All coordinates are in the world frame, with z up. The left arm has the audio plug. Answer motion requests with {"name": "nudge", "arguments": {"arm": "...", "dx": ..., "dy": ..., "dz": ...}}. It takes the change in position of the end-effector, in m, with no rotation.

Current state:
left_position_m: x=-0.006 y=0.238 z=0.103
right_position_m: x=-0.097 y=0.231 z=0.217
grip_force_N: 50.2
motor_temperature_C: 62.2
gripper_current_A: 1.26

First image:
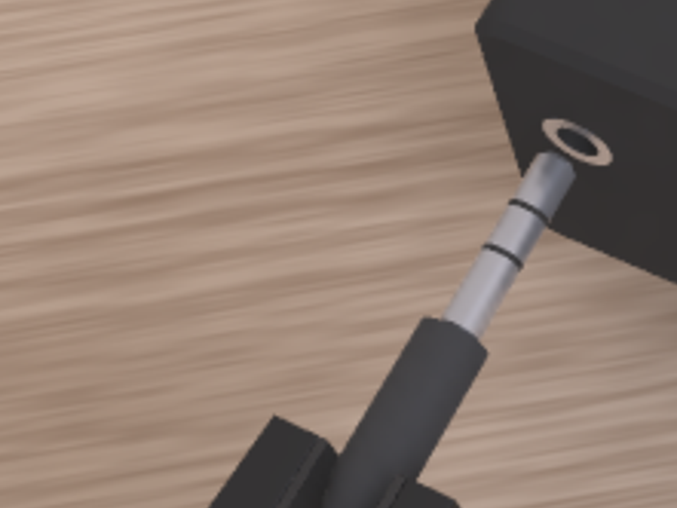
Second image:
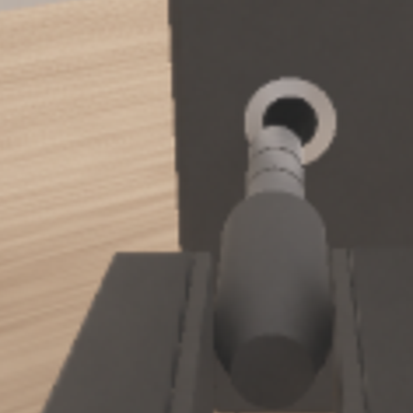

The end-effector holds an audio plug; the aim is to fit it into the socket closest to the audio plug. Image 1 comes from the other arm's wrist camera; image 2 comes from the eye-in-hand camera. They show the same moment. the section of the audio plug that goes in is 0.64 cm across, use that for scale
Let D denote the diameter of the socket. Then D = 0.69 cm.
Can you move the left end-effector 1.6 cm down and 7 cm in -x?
{"name": "nudge", "arguments": {"arm": "left", "dx": -0.070, "dy": 0.000, "dz": -0.016}}
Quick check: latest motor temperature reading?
62.2 C
